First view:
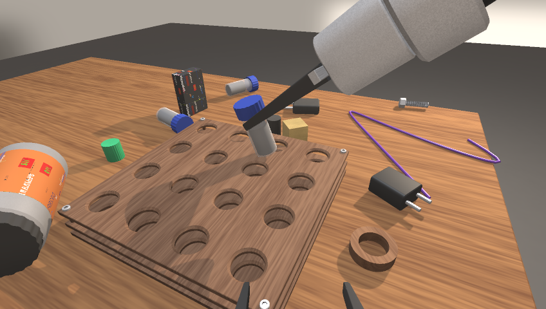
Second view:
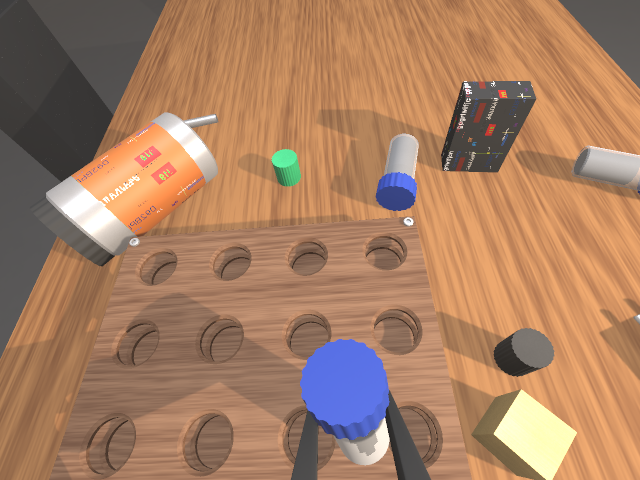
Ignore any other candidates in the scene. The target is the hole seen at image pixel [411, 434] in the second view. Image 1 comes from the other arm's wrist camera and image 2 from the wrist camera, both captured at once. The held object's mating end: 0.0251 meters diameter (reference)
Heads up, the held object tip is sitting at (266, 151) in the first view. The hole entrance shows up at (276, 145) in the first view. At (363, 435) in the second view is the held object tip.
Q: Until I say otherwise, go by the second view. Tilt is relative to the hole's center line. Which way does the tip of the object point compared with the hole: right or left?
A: Right

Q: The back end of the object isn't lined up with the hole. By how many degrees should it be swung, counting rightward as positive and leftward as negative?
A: +7°

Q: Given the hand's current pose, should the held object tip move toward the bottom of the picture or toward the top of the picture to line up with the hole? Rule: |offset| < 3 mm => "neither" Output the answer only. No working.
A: neither

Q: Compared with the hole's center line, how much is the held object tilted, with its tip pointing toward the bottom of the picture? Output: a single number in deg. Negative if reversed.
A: 16

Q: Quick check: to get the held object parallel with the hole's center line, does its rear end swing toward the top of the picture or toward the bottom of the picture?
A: down

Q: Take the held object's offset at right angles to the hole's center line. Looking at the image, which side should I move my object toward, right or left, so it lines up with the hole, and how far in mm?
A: Right, 23.9 mm

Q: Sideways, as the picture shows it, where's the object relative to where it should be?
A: Too far left
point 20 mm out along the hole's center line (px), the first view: (275, 130)
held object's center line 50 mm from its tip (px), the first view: (251, 112)
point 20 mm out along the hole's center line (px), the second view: (418, 433)
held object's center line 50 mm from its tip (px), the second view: (348, 393)
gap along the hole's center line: 5.1 mm
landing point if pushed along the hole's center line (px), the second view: (363, 435)
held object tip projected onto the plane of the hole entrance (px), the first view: (266, 154)
